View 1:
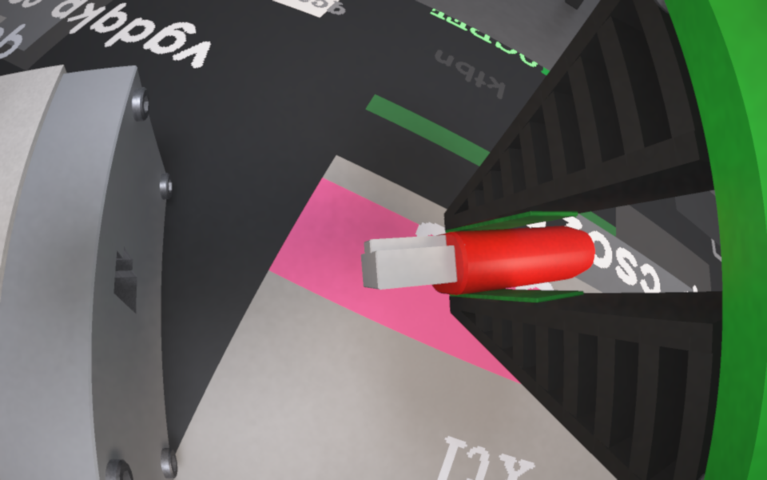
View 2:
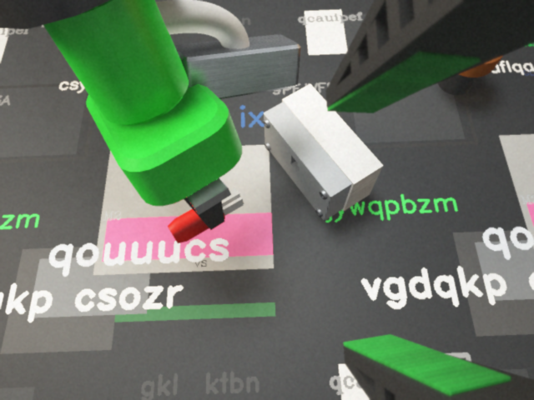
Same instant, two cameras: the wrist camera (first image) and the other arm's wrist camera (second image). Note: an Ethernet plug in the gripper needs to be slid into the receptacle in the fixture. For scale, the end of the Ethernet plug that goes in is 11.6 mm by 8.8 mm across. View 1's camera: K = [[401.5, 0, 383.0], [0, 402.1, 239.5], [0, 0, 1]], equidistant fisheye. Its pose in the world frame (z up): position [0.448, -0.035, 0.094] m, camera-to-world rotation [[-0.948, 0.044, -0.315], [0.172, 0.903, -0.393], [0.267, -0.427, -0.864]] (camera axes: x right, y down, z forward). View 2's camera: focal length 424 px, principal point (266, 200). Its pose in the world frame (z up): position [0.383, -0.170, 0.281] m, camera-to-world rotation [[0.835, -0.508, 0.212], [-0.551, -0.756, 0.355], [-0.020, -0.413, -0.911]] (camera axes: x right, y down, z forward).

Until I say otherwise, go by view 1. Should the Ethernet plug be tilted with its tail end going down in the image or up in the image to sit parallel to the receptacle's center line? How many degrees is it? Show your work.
Tip at (368, 270)
30 mm back along its center line: (507, 258)
If it were straight, that would be at (504, 260)
The difference has a component of 1.6 px up in the image
At about 4.72 px/mm, that's 1.6 / 4.72 = 0.3 mm
Its tail end leans asin(0.3 / 30) = 1° that way, so its tip points down in the image
=> Down, 1 deg

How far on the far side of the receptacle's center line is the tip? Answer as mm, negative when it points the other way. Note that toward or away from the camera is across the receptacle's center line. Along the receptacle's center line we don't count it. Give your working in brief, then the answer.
View 1: tip at (368, 270), receptacle at (126, 284)
View 2: tip at (239, 196), receptacle at (294, 163)
Let g be the gap along the axis, d the offset away from view 1's camera, and s the offset downward in view 1
s ≈ -0.1 mm
In view 1 it looks 41.8 mm out along the axis: 0.95 g + 0.32 d = 41.8
In view 2 it looks 0.2 mm across the axis (down is positive): 0.69 d - 0.72 s = 0.2
Solving: g = 43.9 mm, d = 0.2 mm
=> 0.2

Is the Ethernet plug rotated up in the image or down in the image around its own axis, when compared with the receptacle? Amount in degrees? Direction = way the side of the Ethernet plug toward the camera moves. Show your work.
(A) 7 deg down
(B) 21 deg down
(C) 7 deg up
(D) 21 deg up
Across its tip, its midline runs from (366, 246) to (370, 294)
Matched to the receptacle, that would run from (365, 248) to (372, 293)
So it's rolled about 21° down in the image
=> B

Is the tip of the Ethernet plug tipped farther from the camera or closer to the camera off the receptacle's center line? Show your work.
If it were straight, the Ethernet plug would be seen about 106° from end-on
It's seen about 104° from end-on
Its tail end leans 106 - 104 = 2° closer to the camera, so its tip points farther from the camera
=> Farther
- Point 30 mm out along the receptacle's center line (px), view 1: (292, 276)
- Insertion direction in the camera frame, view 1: [-0.95, 0.04, -0.31]
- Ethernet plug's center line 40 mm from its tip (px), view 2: (185, 227)
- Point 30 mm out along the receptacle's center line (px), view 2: (257, 185)
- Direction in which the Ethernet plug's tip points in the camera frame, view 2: [0.84, -0.49, 0.25]
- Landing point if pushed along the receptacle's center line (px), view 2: (294, 163)
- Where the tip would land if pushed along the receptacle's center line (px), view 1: (126, 283)
